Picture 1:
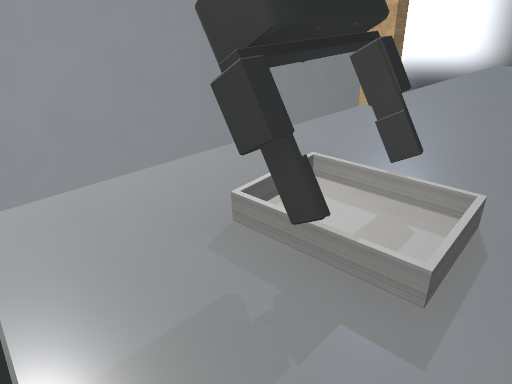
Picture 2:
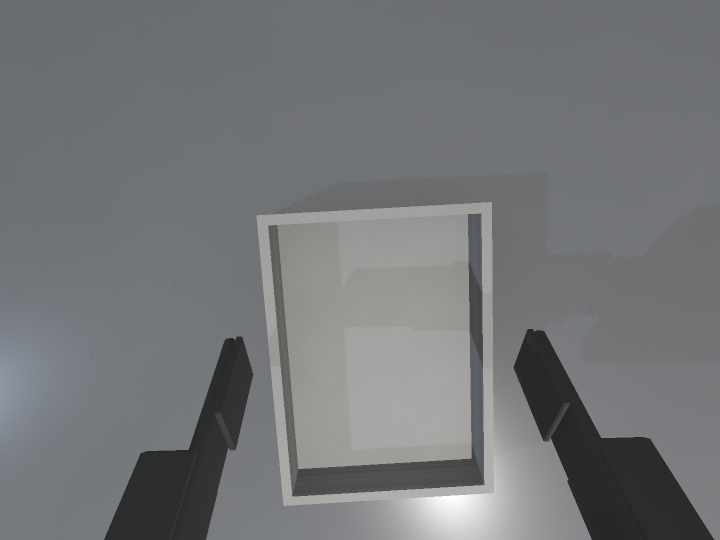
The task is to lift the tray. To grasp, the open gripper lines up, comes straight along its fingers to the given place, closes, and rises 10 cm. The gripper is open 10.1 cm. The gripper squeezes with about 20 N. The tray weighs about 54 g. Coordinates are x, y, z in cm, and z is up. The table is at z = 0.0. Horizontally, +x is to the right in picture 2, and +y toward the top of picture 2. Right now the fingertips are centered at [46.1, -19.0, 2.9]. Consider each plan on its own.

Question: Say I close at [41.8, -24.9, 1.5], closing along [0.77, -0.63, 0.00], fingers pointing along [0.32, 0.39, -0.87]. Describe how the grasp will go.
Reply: It slips out of the fingers as they lift.

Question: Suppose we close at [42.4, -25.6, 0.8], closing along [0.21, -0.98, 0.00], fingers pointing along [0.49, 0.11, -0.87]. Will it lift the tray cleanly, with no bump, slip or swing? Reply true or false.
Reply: false

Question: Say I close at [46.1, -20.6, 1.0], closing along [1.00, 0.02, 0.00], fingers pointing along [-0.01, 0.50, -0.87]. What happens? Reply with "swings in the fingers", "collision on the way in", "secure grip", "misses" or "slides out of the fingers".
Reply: secure grip
